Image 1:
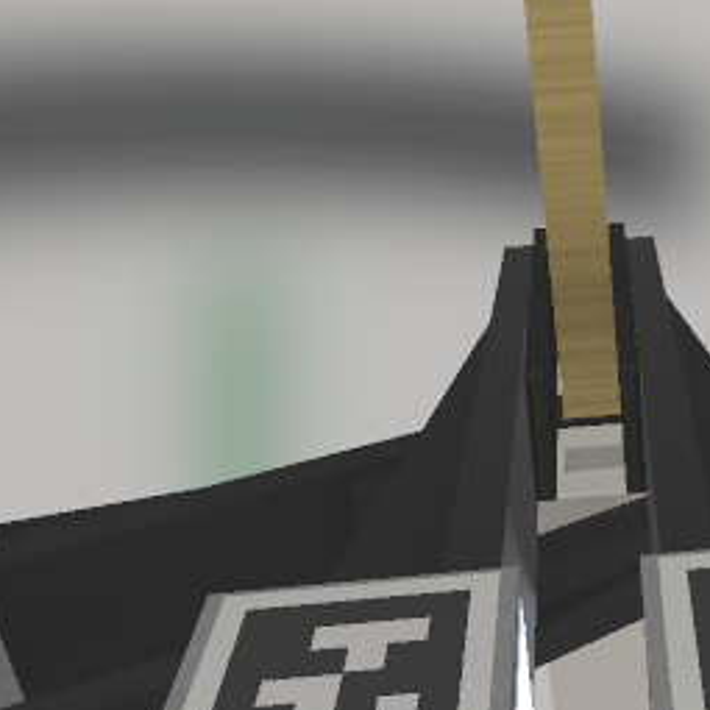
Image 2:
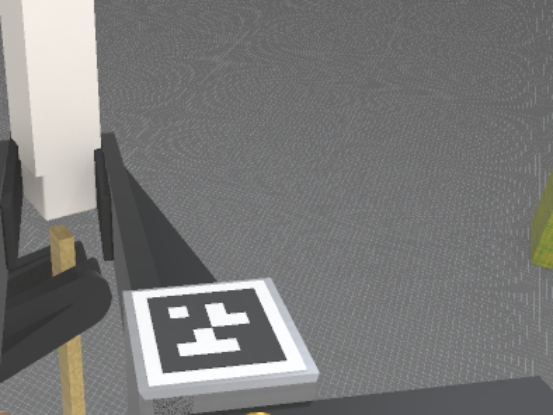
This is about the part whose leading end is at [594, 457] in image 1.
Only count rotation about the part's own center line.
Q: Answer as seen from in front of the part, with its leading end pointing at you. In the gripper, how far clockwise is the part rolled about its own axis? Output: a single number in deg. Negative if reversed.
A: 21
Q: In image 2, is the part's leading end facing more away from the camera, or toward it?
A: away
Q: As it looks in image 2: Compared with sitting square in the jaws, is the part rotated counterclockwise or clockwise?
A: counterclockwise
